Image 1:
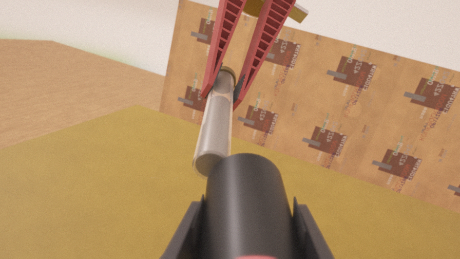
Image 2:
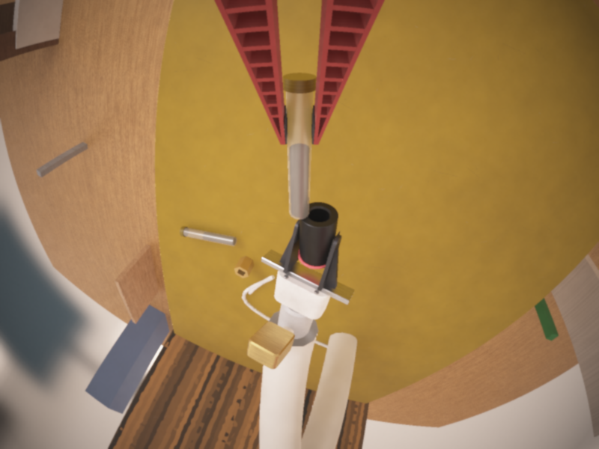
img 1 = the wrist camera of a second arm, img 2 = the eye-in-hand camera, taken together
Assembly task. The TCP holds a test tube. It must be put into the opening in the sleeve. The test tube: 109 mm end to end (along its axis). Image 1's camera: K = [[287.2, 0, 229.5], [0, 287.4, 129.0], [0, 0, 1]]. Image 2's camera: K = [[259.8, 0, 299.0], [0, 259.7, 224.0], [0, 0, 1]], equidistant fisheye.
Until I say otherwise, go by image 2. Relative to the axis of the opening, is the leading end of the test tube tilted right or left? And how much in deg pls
left, 0.3°
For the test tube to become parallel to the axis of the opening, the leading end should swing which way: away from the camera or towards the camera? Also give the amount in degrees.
towards, 3.3°
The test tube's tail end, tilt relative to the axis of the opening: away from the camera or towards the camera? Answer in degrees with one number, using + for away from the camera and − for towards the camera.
-3.3
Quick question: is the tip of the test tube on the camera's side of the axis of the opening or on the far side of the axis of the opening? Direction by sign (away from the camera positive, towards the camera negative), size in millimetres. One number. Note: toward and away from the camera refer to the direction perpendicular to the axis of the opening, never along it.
-1
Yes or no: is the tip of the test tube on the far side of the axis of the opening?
no
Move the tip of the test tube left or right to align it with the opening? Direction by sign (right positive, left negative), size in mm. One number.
16
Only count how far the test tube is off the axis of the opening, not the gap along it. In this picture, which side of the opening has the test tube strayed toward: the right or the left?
It has strayed toward the left.
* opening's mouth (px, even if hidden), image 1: (244, 184)
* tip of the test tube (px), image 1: (210, 167)
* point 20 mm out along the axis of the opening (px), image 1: (242, 158)
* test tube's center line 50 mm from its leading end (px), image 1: (218, 113)
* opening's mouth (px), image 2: (319, 213)
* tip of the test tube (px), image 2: (299, 213)
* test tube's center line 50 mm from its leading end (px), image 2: (299, 160)
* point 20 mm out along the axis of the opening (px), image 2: (320, 194)
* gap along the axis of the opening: 1 mm
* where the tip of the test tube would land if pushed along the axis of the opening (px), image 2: (299, 214)
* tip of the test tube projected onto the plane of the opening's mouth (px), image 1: (210, 168)
